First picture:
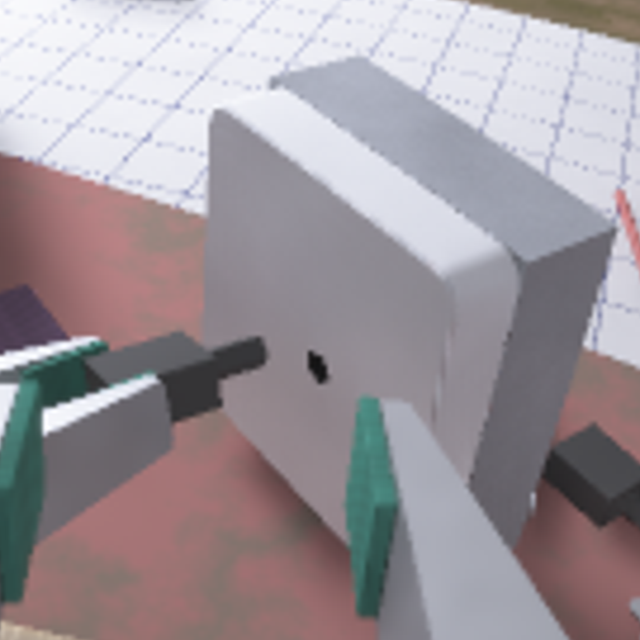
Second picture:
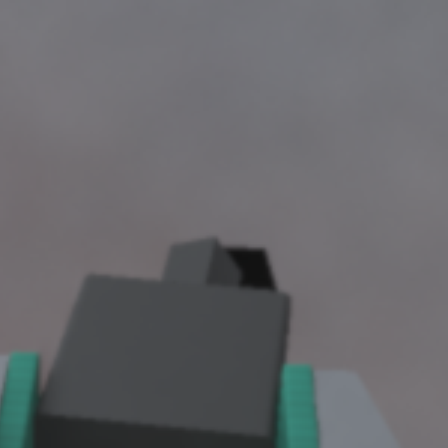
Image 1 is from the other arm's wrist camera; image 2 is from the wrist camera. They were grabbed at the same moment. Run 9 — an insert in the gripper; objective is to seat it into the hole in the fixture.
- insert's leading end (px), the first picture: (260, 349)
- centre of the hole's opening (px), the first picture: (317, 368)
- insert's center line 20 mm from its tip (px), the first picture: (178, 374)
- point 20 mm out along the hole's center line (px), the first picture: (244, 398)
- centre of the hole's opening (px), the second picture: (238, 277)
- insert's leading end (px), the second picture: (202, 267)
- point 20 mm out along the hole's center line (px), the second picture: (241, 379)
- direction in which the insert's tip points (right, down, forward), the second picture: [0.10, -0.54, 0.84]
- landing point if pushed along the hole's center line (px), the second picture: (202, 212)
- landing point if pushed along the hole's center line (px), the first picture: (303, 332)
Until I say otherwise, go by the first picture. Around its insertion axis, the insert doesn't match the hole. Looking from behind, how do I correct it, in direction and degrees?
Clockwise by 17°
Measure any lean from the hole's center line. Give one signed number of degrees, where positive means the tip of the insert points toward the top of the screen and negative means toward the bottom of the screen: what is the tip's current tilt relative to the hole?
-4
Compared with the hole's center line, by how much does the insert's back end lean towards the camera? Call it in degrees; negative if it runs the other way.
-4
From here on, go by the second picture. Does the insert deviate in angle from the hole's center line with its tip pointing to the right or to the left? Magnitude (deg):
right, 6°
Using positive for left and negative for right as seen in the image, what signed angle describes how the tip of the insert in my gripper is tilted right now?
-6°
